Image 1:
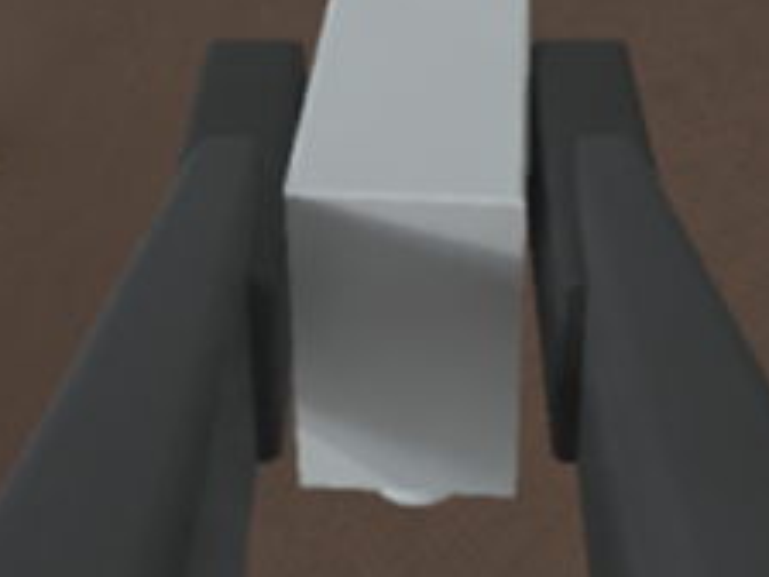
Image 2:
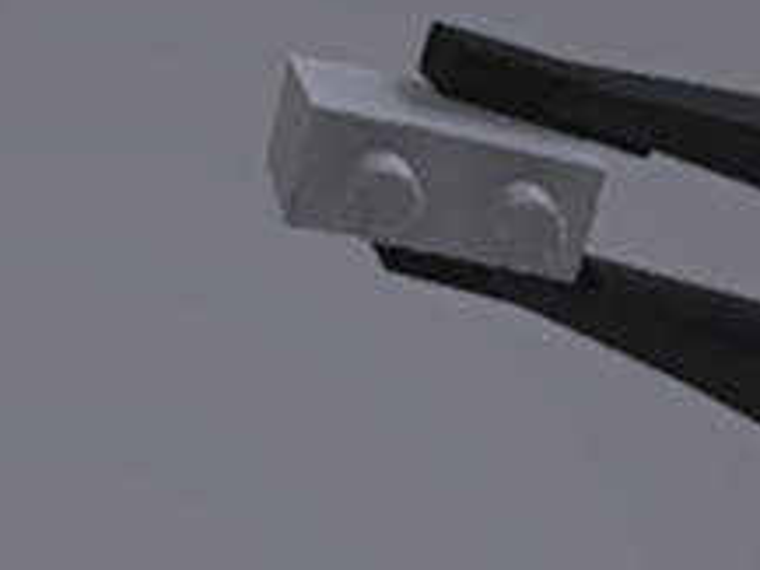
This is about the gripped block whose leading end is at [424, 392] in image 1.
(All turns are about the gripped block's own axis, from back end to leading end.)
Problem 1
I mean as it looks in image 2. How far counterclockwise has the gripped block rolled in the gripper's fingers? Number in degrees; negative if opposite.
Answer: 4.1
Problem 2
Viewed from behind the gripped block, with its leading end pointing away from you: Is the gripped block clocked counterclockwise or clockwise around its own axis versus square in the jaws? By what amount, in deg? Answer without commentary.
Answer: clockwise, 4.1 degrees
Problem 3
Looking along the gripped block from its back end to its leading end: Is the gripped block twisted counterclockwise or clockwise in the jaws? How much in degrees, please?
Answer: clockwise, 4.1 degrees
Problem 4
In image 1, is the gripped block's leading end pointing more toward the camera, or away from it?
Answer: away
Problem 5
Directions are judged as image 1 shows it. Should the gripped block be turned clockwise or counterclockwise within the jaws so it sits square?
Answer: counterclockwise
